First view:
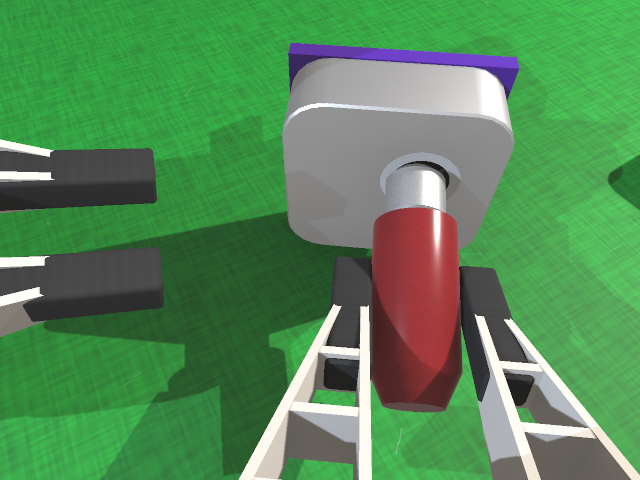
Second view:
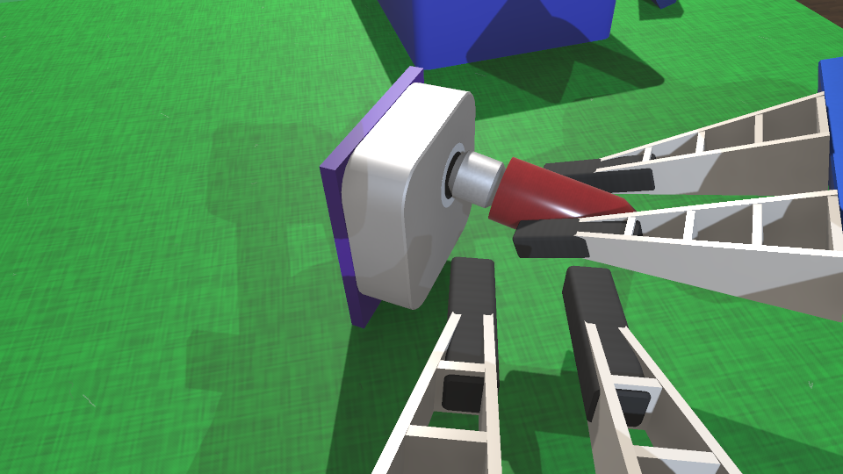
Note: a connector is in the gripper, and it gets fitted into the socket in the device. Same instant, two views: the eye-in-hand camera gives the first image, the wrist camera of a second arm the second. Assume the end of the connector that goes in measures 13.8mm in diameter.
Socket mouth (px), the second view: (453, 175)
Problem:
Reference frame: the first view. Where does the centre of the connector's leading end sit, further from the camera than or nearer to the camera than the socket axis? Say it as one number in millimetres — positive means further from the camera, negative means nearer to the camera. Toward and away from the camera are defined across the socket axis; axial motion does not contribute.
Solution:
-3
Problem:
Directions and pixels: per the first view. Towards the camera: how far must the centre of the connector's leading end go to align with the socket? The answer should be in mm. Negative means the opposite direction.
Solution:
-3
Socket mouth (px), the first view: (419, 181)
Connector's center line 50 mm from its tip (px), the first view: (413, 392)
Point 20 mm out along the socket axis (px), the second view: (520, 190)
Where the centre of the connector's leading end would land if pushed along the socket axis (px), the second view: (451, 169)
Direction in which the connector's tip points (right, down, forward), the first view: [0.09, -0.90, 0.43]
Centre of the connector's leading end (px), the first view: (415, 175)
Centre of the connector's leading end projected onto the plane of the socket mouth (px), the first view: (415, 171)
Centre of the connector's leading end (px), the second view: (454, 170)
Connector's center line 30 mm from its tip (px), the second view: (554, 209)
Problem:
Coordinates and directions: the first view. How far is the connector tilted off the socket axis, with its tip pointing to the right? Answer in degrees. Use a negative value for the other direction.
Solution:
1
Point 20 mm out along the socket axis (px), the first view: (421, 248)
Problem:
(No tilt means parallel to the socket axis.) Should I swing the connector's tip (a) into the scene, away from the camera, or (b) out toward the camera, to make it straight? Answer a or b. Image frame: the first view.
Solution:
a
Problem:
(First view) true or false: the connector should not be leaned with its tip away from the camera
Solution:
false
